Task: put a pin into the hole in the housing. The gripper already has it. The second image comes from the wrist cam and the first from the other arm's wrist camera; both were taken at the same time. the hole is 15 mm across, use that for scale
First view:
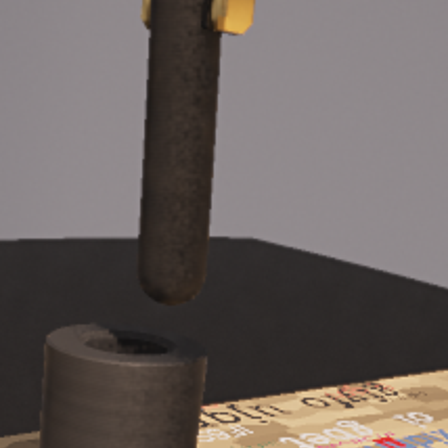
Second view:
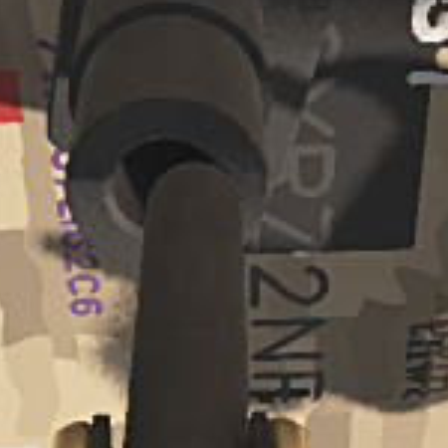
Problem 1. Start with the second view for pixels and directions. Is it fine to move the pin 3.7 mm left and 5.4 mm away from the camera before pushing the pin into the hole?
Yes. It's already straight, so go ahead.
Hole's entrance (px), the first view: (127, 342)
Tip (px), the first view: (169, 304)
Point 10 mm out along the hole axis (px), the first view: (132, 285)
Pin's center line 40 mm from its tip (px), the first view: (183, 68)
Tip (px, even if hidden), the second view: (195, 185)
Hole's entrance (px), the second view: (166, 192)
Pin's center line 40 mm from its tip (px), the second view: (188, 406)
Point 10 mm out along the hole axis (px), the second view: (165, 232)
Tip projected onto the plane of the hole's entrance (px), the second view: (195, 157)
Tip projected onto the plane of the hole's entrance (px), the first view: (165, 345)
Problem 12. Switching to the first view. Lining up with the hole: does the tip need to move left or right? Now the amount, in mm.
Left, 6.5 mm
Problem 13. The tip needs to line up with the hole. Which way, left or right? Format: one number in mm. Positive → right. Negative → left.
-6.5
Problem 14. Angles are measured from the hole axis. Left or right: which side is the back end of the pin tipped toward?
Left
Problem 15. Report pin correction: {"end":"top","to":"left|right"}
{"end":"top","to":"right"}
